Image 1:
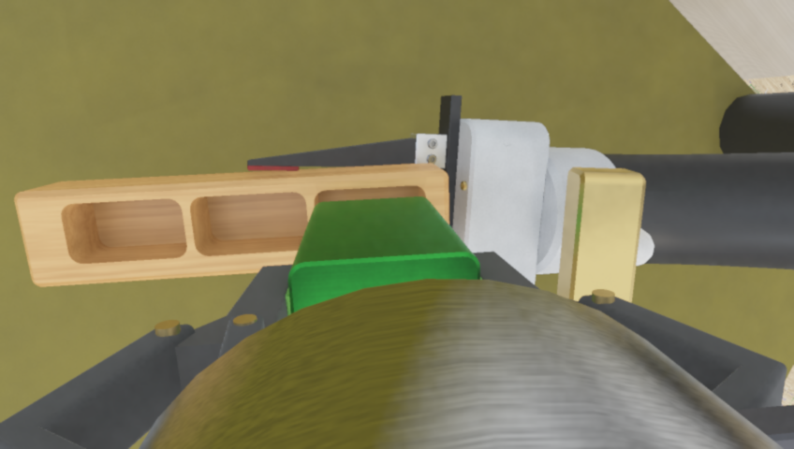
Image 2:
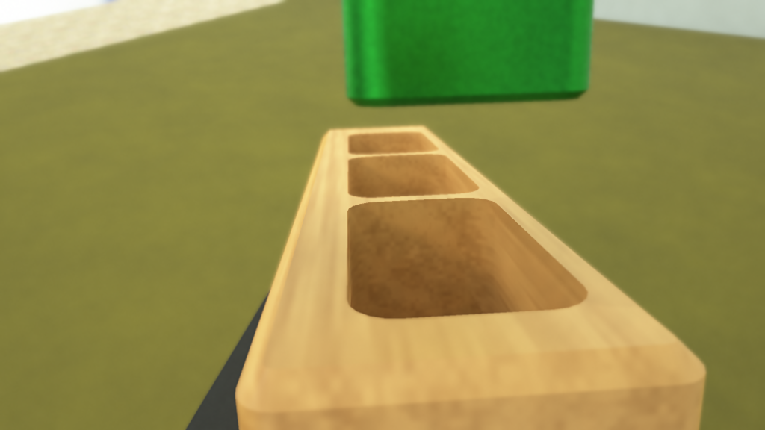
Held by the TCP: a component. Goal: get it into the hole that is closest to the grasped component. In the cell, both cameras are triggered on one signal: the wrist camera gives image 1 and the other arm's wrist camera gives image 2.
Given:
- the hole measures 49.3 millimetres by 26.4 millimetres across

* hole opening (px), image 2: x=439, y=240
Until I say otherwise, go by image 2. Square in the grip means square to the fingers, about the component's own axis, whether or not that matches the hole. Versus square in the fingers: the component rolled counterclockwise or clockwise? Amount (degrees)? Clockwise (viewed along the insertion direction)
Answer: 0.0 deg
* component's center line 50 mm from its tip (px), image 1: x=380, y=266
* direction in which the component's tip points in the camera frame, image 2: [0.03, 0.97, 0.25]
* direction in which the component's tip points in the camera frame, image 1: [-0.09, -0.23, 0.97]
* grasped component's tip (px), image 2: x=438, y=92
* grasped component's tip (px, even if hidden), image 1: x=373, y=228
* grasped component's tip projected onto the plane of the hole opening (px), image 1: x=371, y=217
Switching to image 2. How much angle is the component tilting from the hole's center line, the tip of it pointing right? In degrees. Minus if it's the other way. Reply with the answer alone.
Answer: 0.0
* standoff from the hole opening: 20.8 mm
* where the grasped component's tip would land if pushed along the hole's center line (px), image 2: x=439, y=240
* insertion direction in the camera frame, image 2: [0.03, 0.97, 0.25]
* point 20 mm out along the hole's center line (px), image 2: x=438, y=98
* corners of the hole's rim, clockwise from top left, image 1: x=312, y=190, x=425, y=184, x=427, y=242, x=317, y=249
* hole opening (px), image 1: x=371, y=217
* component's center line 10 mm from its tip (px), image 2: x=437, y=13
